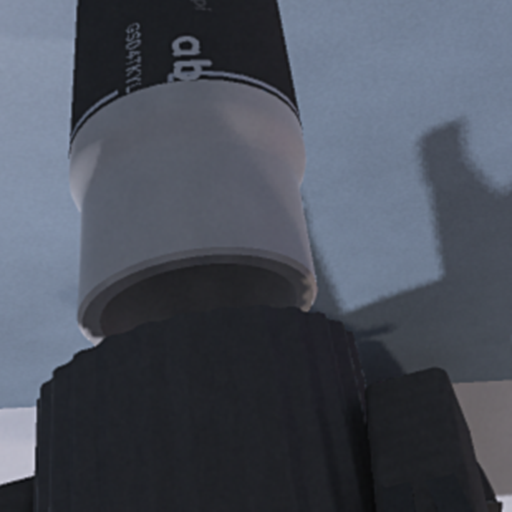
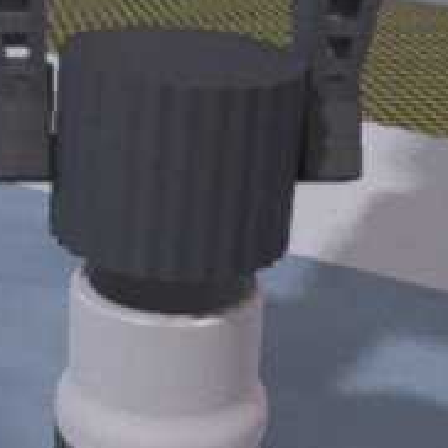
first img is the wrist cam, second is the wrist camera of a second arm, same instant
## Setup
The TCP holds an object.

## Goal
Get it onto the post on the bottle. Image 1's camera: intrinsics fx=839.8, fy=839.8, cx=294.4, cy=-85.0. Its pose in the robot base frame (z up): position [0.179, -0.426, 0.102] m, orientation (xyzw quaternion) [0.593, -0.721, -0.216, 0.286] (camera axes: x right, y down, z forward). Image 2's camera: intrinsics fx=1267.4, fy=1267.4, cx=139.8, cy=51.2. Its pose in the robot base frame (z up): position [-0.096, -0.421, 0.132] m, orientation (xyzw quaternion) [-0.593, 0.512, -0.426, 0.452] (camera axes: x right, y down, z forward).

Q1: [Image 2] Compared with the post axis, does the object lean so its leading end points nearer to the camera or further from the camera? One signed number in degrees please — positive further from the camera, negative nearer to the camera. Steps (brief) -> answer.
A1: Leading end at (168, 230)
20 mm back along its center line: (179, 100)
If it were straight, that would be at (175, 99)
The difference has a component of 0.6 px nearer to the camera
At about 1.84 px/mm, that's 0.6 / 1.84 = 0.3 mm
Its tail end leans asin(0.3 / 20) = 1° that way, so its leading end points further from the camera
So: 1
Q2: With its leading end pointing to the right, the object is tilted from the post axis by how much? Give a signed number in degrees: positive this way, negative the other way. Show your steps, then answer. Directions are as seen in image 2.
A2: Leading end at (168, 230)
20 mm back along its center line: (179, 100)
If it were straight, that would be at (175, 99)
The difference has a component of 4.3 px to the right
At about 6.97 px/mm, that's 4.3 / 6.97 = 0.6 mm
Its tail end leans asin(0.6 / 20) = 2° that way, so its leading end points to the left
So: -2
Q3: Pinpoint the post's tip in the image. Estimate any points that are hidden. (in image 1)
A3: (200, 312)
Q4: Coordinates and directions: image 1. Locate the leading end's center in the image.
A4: (202, 380)
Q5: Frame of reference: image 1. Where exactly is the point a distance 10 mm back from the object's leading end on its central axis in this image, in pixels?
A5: (212, 482)
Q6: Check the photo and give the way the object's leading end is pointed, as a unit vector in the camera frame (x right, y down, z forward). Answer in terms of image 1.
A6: [-0.19, -0.65, 0.73]
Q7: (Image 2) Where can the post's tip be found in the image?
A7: (167, 281)
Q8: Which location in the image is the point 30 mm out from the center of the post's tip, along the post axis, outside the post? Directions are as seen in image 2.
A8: (177, 85)
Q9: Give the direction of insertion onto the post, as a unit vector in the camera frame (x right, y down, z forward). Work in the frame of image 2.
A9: [-0.04, 0.97, 0.23]
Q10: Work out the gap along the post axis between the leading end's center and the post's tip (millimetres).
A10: 7.7
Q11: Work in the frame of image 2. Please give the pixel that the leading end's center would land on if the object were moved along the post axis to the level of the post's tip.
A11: (166, 279)
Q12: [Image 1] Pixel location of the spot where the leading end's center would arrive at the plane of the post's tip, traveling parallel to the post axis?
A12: (197, 311)
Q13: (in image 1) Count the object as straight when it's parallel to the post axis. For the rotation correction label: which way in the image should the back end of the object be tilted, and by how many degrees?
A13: Left, 2°
